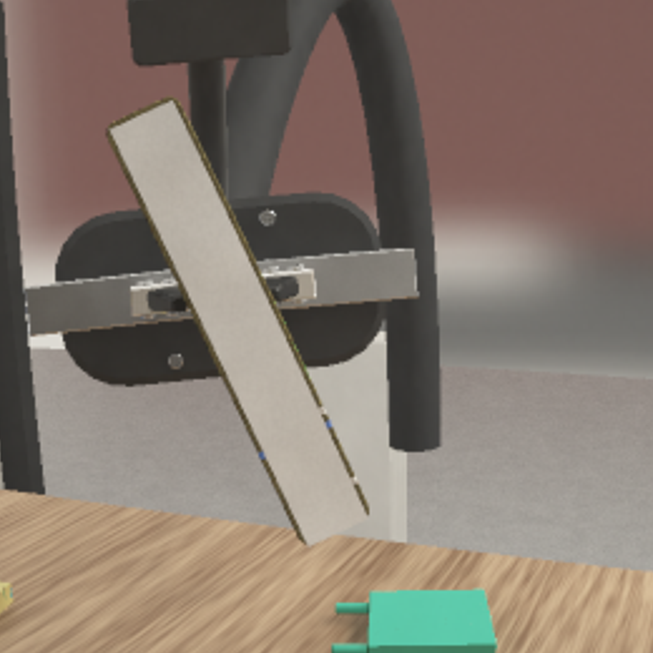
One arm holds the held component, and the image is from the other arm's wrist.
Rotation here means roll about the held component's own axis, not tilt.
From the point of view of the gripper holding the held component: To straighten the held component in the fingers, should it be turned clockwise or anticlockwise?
Anticlockwise
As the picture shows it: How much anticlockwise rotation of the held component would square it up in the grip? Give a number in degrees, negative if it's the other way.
-19.6
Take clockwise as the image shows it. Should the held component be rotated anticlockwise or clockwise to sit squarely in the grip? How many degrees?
19.6° clockwise
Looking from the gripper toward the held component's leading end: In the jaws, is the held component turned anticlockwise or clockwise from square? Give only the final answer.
Clockwise
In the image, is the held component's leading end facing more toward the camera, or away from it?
Toward
